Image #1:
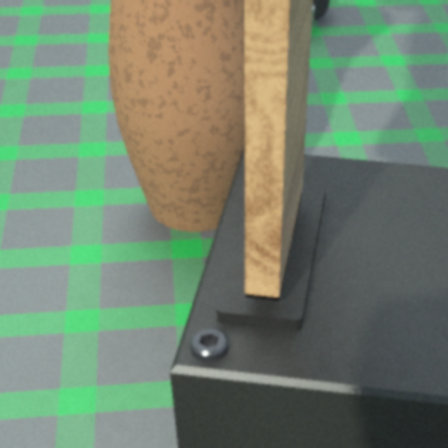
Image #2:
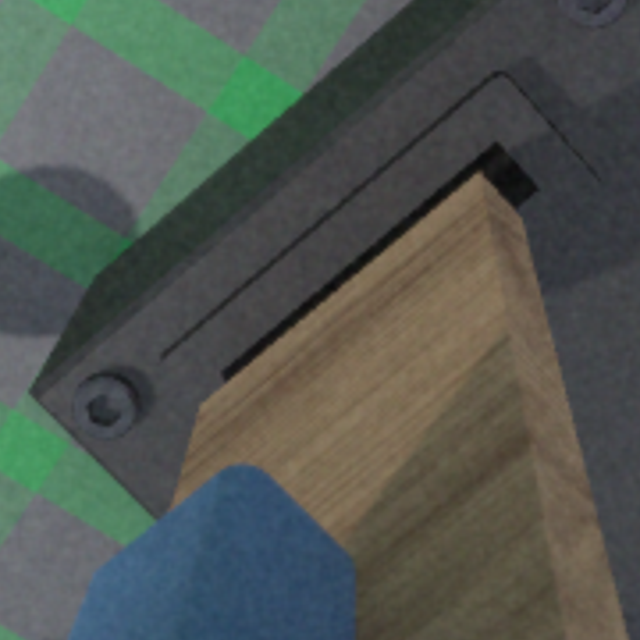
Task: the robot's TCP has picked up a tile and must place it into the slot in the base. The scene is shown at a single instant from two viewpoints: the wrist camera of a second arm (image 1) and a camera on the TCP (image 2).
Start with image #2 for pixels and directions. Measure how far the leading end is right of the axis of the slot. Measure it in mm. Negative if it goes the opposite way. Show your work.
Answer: Leading end at x=358, y=312, slot at x=376, y=282
Gap along the axis ≈ 2.6 mm
Pushed straight in, it lands at x=359, y=302
Its miss has a component of 16.4 px left
Scale that way ≈ 11.12 px/mm
Offset = 16.4 / 11.12 = 1.5 mm
=> -1.5
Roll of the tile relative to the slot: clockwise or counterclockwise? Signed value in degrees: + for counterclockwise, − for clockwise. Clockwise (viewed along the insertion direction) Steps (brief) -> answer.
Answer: Across its leading end, its midline runs from x=337, y=290 to x=379, y=334
Matched to the slot, that would run from x=337, y=290 to x=379, y=334
So it's rolled about 0°
=> 0
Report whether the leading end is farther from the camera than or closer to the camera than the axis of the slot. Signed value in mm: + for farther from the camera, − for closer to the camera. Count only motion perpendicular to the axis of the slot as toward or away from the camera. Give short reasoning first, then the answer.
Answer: Image #2: leading end at x=358, y=312, slot at x=376, y=282
Image #1: leading end at x=276, y=237, slot at x=275, y=241
Let g be the gap along the axis, d the offset away from image #2's camera, and s the offset to the right in image #2
s ≈ -1.5 mm
In image #2 it looks 2.7 mm out along the axis: 0.33 g + 0.94 d + 0.01 s = 2.7
In image #1 it looks 0.7 mm out along the axis: 0.81 g - 0.46 d + 0.35 s = 0.7
Solving: g = 2.6 mm, d = 2.0 mm
=> 2.0
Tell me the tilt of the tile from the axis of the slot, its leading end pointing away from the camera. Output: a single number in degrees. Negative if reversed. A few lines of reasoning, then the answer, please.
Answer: If it were straight, the tile would be seen about 21° from end-on
It's seen about 21° from end-on
Its rear end leans 21 - 21 = 0°
=> 0
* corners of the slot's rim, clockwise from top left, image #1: x=272, y=190, x=302, y=193, x=279, y=301, x=244, y=297
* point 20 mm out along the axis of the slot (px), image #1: x=278, y=141
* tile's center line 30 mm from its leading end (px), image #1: x=281, y=74
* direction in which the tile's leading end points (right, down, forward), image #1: [-0.03, 0.68, 0.74]
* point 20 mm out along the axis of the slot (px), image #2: x=372, y=369
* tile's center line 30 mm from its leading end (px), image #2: x=348, y=465
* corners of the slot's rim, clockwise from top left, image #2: x=218, y=373, x=496, y=140, x=540, y=189, x=262, y=418
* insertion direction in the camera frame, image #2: [0.02, -0.25, 0.97]
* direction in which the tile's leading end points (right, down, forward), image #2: [0.02, -0.25, 0.97]
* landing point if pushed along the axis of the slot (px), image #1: x=275, y=249
